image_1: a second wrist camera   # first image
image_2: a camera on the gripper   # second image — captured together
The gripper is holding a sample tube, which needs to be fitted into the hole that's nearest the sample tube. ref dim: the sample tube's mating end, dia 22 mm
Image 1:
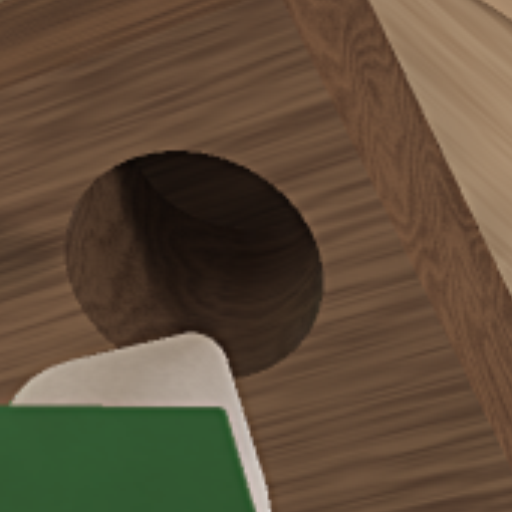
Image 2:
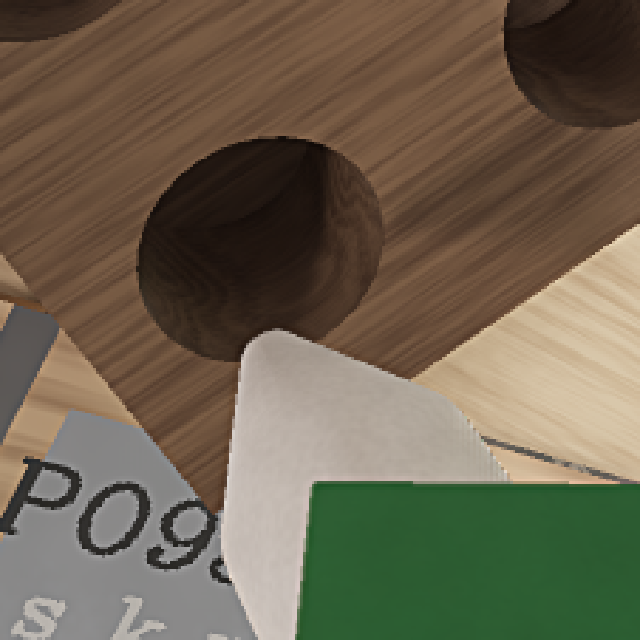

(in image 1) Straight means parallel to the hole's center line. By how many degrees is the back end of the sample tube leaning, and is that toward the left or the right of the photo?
7°, toward the left.
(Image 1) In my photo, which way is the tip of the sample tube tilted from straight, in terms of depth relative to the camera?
Away from the camera
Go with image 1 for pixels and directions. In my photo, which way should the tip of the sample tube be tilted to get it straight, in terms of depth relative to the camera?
Toward the camera
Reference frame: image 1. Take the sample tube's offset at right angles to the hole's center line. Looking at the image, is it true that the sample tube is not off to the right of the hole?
No
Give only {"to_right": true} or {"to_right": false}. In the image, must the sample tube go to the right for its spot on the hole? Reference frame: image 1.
{"to_right": false}
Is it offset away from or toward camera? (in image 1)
Toward
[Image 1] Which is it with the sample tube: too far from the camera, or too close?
Too close to the camera, 1.8 mm.
